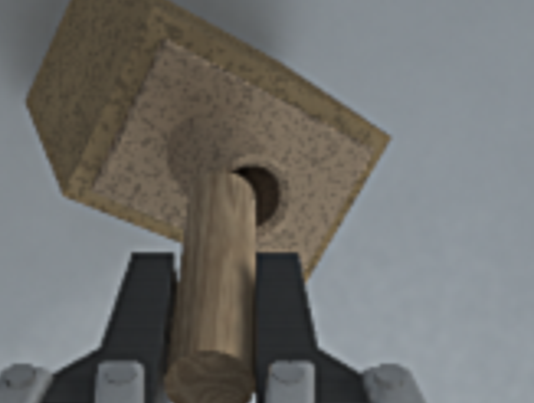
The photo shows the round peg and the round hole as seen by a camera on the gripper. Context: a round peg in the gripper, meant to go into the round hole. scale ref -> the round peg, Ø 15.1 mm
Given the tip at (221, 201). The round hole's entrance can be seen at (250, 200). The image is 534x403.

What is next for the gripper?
Tilt the round peg's rear end 19° to the right and 6° toward the top of the picture, pivoting on its tip. Move the round peg 7.9 mm to the right and 1.9 mm toward the bottom of the picture. Then push it straight in.

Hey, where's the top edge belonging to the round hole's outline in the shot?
(250, 167)

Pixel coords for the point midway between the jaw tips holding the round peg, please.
(216, 292)

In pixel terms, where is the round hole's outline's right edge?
(283, 196)

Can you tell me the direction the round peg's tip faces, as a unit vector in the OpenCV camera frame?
[0.00, -0.58, 0.82]

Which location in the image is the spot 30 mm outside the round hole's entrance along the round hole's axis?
(297, 254)

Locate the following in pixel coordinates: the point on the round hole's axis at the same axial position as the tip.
(254, 205)

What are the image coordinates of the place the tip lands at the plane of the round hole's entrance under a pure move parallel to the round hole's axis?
(218, 197)

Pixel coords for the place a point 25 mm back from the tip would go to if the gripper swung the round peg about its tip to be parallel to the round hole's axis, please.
(257, 246)
